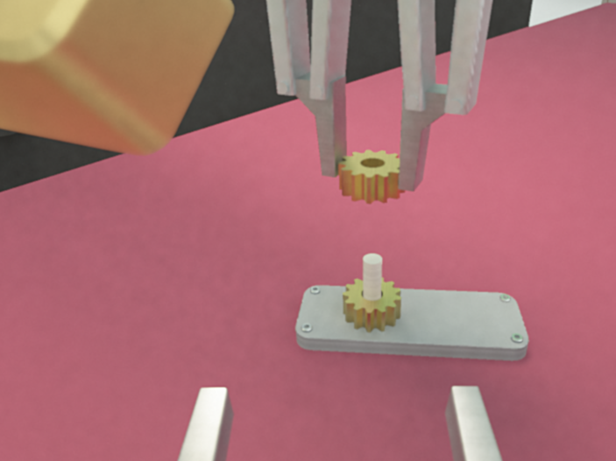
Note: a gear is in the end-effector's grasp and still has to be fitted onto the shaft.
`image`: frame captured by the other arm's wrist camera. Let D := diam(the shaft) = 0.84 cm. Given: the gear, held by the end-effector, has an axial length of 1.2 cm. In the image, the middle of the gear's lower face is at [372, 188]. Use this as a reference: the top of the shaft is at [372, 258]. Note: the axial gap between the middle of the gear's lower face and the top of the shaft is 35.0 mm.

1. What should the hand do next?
It's lined up and straight, so guide it straight on.
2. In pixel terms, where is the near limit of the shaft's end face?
[372, 264]
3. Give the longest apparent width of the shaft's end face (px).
19 px
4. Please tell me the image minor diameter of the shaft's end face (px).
10 px
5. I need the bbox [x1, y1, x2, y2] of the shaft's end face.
[363, 253, 381, 264]
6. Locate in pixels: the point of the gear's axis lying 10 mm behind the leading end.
[372, 166]
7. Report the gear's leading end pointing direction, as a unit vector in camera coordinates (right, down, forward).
[0.02, 0.87, 0.49]
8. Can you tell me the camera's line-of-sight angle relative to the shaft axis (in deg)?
56°
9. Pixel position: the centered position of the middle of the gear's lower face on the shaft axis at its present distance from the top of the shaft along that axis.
[373, 188]
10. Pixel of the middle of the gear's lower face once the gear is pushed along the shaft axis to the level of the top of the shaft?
[371, 258]
